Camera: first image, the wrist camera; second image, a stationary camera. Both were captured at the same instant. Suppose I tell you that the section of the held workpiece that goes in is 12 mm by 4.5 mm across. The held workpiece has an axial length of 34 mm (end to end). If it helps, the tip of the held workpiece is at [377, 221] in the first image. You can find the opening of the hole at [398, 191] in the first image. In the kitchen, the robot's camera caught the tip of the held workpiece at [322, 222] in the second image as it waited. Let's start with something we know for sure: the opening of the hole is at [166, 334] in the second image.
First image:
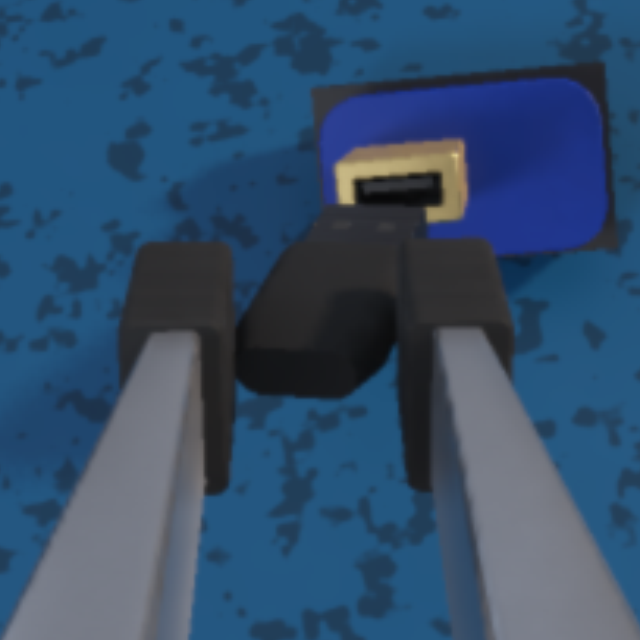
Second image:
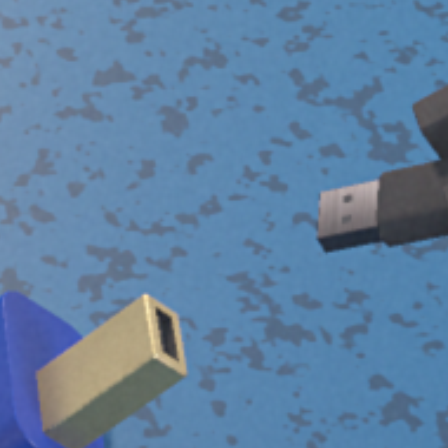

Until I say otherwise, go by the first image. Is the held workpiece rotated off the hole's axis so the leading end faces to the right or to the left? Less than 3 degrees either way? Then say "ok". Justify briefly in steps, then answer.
Leading end at [377, 221]
30 mm back along its center line: [306, 351]
If it were straight, that would be at [355, 253]
The difference has a component of 51.4 px to the left
At about 9.84 px/mm, that's 51.4 / 9.84 = 5.2 mm
Its rear end leans asin(5.2 / 30) = 10° that way, so its leading end points to the right
So: right
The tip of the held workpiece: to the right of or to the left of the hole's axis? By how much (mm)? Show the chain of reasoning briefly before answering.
Leading end at [377, 221], hole at [398, 191]
Gap along the axis ≈ 39.9 mm
Pushed straight in, it lands at [398, 190]
Its miss has a component of 0.2 px to the right
Scale that way ≈ 7.3 px/mm
Offset = 0.2 / 7.3 = 0.0 mm
So: 0.0 mm
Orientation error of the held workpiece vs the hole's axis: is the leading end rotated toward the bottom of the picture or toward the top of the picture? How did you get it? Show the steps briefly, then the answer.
Leading end at [377, 221]
30 mm back along its center line: [306, 351]
If it were straight, that would be at [355, 253]
The difference has a component of 102.7 px toward the bottom of the picture
At about 9.77 px/mm, that's 102.7 / 9.77 = 10.5 mm
Its rear end leans asin(10.5 / 30) = 20° that way, so its leading end points toward the top of the picture
So: up
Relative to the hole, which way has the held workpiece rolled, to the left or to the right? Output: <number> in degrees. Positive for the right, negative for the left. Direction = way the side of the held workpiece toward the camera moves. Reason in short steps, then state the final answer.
Across its leading end, its midline runs from [327, 219] to [427, 223]
Matched to the hole, that would run from [328, 222] to [427, 220]
So it's rolled about 4° to the right
So: +4
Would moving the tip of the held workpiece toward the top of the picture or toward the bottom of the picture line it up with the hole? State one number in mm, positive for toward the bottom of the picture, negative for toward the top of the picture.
+0.1
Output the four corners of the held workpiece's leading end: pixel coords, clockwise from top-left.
[325, 202], [426, 206], [429, 241], [329, 236]
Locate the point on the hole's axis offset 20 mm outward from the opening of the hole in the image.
[388, 206]
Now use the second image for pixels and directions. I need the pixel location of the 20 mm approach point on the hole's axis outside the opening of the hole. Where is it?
[243, 279]
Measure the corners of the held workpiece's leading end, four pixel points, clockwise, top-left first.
[319, 191], [328, 207], [324, 254], [315, 238]
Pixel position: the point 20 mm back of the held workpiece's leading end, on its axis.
[426, 201]
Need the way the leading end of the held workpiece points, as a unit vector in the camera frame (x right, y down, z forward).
[-0.82, 0.22, 0.52]
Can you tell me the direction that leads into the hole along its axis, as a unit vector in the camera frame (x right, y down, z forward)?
[-0.62, 0.56, 0.55]
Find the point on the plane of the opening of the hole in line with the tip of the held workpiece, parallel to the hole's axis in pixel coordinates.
[166, 333]
